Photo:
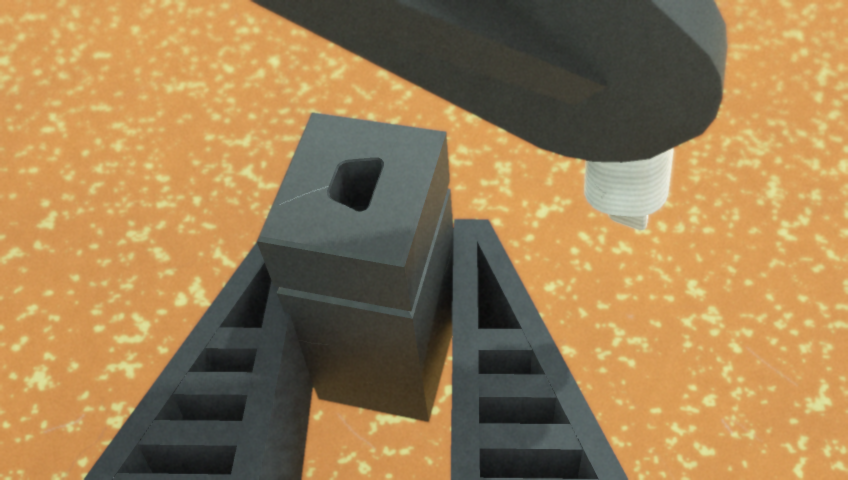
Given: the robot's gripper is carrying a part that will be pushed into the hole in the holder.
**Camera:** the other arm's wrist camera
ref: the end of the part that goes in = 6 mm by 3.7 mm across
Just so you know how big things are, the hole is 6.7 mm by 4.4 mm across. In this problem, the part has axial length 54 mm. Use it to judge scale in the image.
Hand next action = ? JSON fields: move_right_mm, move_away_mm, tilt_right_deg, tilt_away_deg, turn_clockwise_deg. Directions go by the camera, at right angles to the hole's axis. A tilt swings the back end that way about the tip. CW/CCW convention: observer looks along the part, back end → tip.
{"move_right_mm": -27.0, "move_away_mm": 4.1, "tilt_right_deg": 6, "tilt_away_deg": 0, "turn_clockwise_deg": 0}
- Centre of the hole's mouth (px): x=354, y=181
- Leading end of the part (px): x=629, y=207
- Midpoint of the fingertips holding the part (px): x=689, y=29
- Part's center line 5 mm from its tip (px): x=630, y=174
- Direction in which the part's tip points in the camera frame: [0.17, 0.56, 0.81]
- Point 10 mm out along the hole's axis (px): x=339, y=114
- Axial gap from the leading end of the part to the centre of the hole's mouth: 0.3 mm
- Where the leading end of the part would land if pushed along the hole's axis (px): x=629, y=209
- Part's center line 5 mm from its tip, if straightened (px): x=636, y=174
